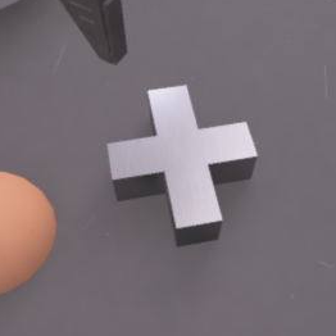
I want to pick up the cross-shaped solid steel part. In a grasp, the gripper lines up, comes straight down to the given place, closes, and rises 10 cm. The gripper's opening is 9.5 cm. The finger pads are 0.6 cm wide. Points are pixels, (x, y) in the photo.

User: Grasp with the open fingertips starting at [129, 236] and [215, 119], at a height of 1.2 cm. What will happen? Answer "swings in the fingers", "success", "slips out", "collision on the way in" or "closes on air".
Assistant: success
